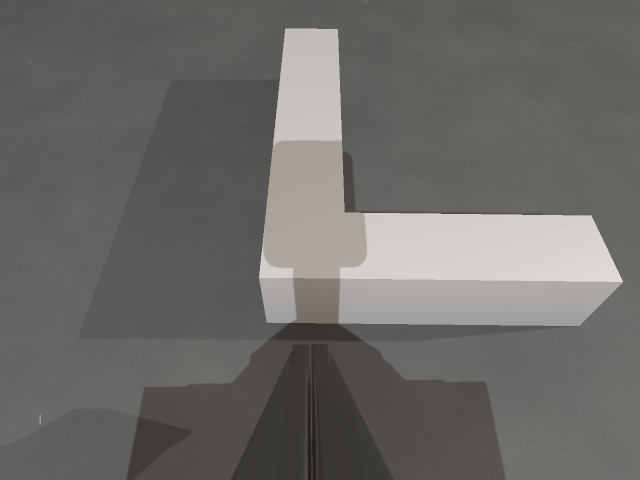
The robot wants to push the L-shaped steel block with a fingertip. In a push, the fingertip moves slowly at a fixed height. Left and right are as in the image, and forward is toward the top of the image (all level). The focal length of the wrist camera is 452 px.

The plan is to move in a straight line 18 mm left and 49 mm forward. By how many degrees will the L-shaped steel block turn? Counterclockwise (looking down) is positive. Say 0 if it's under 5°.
-10

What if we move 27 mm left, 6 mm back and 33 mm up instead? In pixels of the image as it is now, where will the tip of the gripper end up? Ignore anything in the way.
(195, 341)

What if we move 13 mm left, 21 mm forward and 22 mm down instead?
(278, 338)

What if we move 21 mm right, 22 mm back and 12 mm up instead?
(393, 437)
